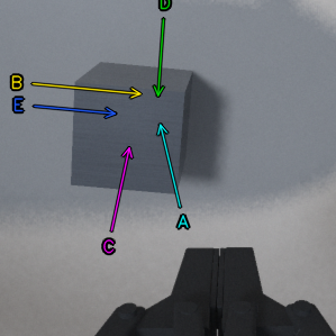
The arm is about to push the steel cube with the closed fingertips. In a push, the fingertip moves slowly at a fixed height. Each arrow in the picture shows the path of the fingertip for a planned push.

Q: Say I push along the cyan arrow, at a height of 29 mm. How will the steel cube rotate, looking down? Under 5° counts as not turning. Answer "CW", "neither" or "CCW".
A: CCW
